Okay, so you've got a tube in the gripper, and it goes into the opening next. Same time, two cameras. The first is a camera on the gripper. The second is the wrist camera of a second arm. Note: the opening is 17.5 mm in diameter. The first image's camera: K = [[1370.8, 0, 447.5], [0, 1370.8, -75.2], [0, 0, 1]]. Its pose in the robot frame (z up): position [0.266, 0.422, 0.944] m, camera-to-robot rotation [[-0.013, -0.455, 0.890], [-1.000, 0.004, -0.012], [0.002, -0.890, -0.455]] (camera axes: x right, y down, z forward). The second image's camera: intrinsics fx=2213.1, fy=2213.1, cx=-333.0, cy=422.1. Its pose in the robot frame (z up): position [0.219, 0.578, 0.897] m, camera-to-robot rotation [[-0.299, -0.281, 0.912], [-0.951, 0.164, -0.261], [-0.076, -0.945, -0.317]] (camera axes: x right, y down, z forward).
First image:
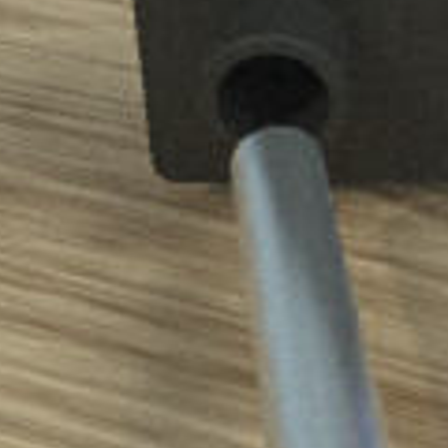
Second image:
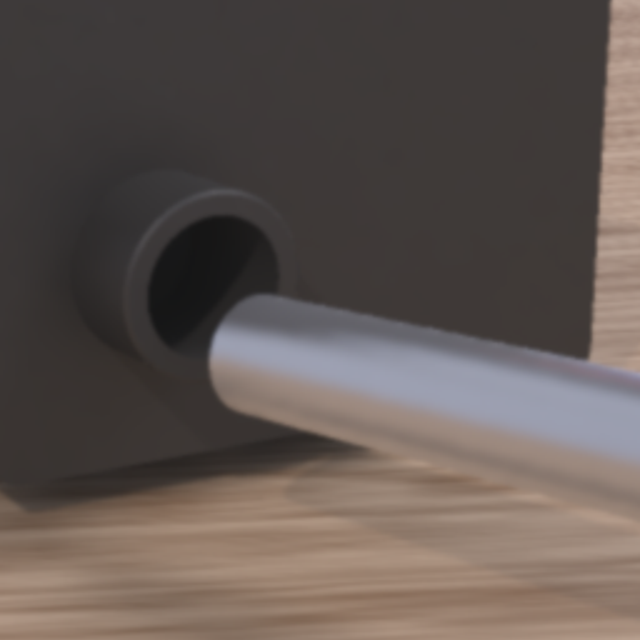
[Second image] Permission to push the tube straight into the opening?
Not yet. Swing the tube's rear end 8 deg toward the bottom of the picture and 9 deg toward the viewer, pivoting on its tip. Shift the tube 4.9 mm toward the top of the picture and 3.9 mm toward the viewer. Then push it straight in.
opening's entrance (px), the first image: (273,101)
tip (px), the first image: (276,165)
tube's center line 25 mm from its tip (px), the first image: (295,270)
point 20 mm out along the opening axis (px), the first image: (259,183)
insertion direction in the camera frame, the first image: [-0.01, -0.46, 0.89]
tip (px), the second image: (255,354)
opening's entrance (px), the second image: (213,288)
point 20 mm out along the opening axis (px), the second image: (310,329)
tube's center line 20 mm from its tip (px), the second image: (388,386)
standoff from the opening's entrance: 7.7 mm
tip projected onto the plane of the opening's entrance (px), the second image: (220,337)
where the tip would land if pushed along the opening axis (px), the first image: (281,135)
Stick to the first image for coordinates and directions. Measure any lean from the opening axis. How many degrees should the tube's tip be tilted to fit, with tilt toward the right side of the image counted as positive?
11°
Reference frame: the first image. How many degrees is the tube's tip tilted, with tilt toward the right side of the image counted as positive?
-11°
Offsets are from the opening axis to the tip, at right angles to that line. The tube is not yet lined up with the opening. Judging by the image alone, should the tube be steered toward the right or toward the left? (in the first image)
Toward the left
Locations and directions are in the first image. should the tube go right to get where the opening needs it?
no
